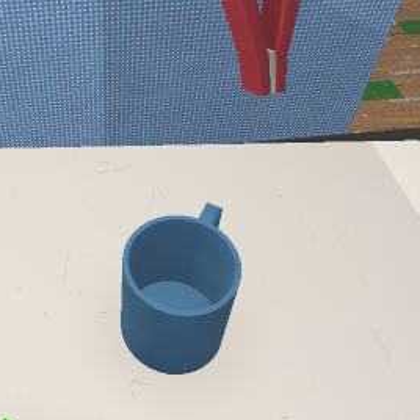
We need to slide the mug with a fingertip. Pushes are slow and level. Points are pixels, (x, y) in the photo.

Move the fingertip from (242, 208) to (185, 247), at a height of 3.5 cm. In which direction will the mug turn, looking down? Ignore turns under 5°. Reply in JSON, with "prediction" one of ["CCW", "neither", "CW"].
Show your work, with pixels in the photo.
In the photo, it goes mostly left.
The center of mass is at (178, 292).
The push's line passes above the center of mass.
Pushing left, above the center of mass, turns it counterclockwise.
Answer: {"prediction": "CCW"}
